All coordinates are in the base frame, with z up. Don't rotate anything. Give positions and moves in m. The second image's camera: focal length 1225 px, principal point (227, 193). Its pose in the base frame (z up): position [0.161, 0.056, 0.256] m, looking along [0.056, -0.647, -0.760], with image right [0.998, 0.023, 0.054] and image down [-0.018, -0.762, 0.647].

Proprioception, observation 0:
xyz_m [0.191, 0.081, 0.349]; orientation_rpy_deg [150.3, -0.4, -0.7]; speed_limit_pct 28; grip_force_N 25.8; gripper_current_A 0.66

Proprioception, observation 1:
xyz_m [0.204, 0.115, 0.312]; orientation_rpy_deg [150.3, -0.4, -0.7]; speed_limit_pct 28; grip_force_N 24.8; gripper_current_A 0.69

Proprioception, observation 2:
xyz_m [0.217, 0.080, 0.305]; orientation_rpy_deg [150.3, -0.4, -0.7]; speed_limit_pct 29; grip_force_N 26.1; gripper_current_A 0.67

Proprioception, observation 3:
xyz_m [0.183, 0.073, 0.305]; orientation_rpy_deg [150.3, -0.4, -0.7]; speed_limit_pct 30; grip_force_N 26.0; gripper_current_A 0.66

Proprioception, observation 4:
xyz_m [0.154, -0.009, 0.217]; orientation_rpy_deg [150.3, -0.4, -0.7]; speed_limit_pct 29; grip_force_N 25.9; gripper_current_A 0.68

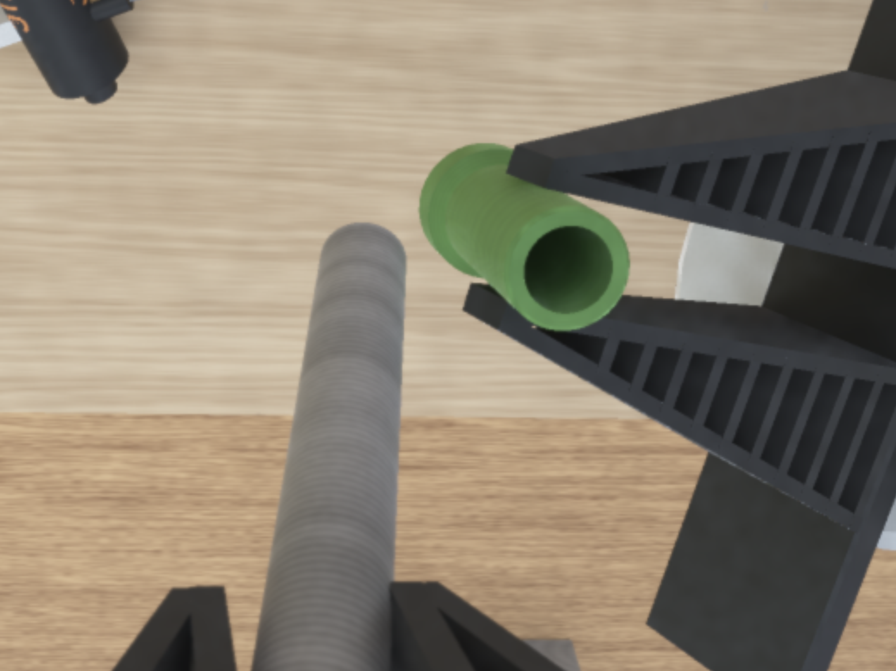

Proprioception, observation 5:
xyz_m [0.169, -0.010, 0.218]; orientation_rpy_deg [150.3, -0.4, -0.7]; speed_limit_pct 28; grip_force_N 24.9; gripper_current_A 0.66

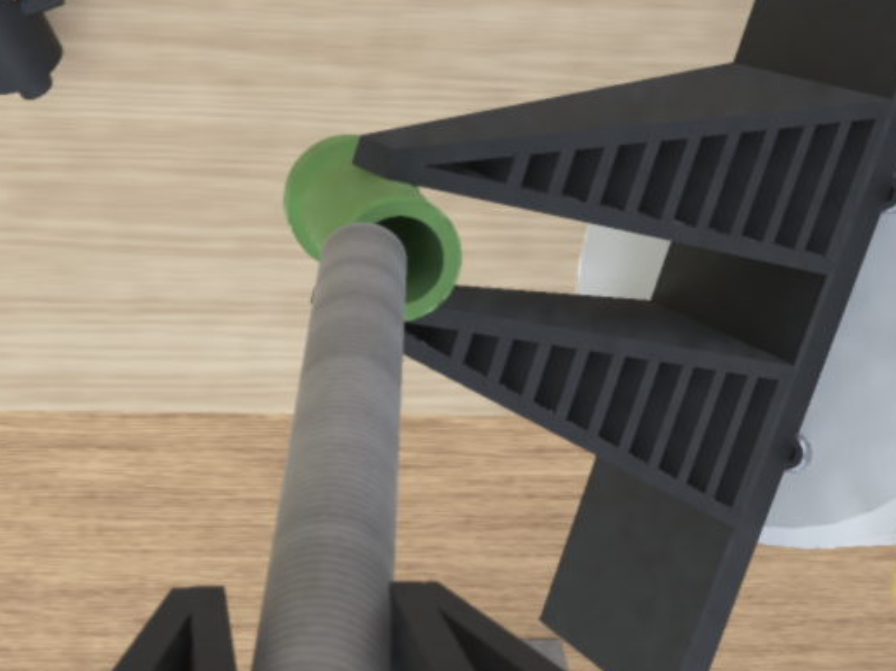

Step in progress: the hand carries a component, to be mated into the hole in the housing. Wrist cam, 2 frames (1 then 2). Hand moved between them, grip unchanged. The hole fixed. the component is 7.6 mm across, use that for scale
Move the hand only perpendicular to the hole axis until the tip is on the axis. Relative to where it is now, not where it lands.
[0.003, 0.000, 0.000]

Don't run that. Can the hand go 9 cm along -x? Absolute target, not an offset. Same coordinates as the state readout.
[0.079, -0.010, 0.218]
